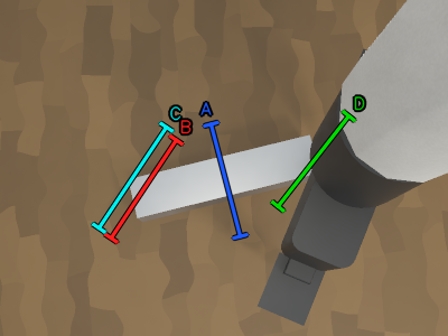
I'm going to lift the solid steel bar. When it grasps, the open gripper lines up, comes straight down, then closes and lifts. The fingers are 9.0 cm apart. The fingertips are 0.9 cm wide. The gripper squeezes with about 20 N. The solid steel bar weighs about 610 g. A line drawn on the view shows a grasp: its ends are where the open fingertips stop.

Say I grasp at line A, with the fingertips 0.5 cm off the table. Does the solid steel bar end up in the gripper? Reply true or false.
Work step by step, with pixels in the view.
Open fingertips: [211, 124] and [240, 236]
Way in: clear.
The fingers overlap it by 1.4 cm from their tips.
Width at the pads: 2.9 cm
Once gripped, the pads press on it head-on.
Weight: about 610 g
Center of mass: [224, 179], 0.1 cm horizontally from the middle of where it's gripped
The pads can hold that.
Answer: true
